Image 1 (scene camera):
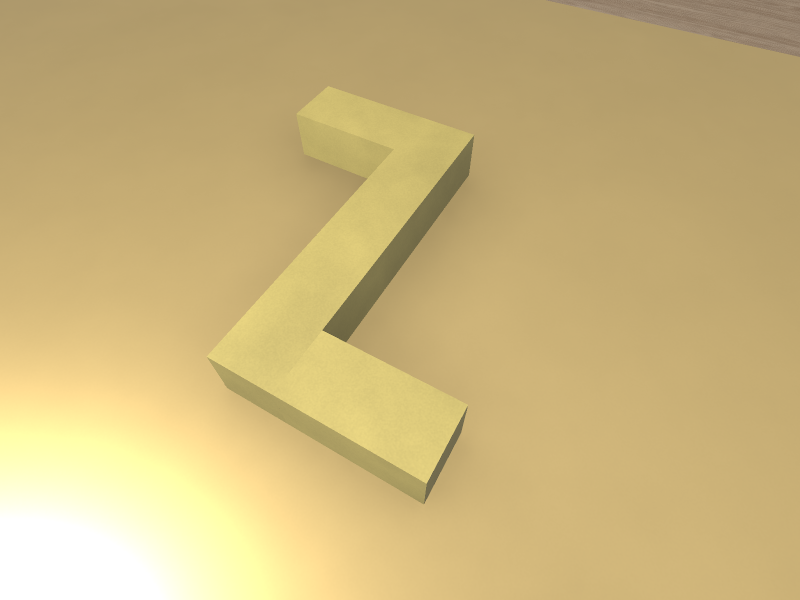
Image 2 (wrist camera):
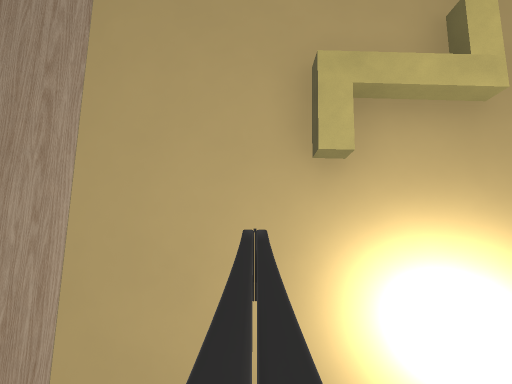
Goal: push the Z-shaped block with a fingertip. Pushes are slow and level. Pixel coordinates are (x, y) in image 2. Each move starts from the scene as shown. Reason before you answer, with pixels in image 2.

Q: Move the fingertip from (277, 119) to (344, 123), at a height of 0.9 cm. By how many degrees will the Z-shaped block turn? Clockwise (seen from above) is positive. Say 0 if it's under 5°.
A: Center of mass: (404, 76)
Looking along the push, its line passes 4.5 cm right of the center of mass.
Pushing on the right turns it counterclockwise.
Answer: -9

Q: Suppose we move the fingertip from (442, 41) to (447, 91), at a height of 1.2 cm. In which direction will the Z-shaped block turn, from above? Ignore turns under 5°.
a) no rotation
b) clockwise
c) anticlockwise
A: Center of mass: (404, 76)
Looking along the push, its line passes 3.6 cm left of the center of mass.
Pushing on the left turns it clockwise.
Answer: b

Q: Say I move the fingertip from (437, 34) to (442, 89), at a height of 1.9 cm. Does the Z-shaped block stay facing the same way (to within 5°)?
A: Center of mass: (404, 76)
Looking along the push, its line passes 2.7 cm left of the center of mass.
Pushing on the left turns it clockwise.
Answer: No
